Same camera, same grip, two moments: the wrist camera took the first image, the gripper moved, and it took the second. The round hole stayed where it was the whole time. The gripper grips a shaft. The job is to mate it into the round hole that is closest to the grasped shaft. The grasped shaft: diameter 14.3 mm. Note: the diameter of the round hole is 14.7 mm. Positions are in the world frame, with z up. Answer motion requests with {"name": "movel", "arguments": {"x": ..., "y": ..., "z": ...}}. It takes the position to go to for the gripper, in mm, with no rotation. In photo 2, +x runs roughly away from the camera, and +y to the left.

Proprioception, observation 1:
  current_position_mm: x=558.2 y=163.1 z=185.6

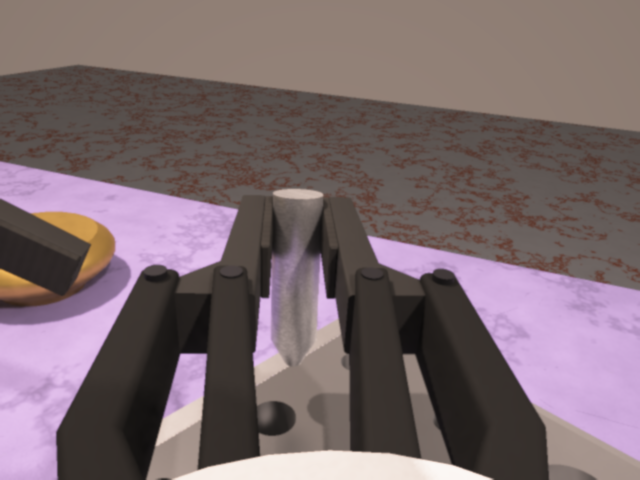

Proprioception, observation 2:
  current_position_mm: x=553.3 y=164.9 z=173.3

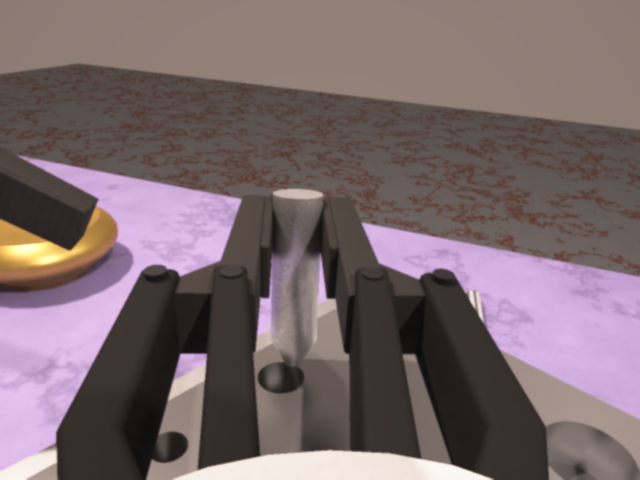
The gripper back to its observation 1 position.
{"name": "movel", "arguments": {"x": 558.2, "y": 163.1, "z": 185.6}}
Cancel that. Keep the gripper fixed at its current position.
{"name": "movel", "arguments": {"x": 553.3, "y": 164.9, "z": 173.3}}
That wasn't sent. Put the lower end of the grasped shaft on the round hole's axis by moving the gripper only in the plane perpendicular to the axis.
{"name": "movel", "arguments": {"x": 550.3, "y": 168.2, "z": 173.3}}
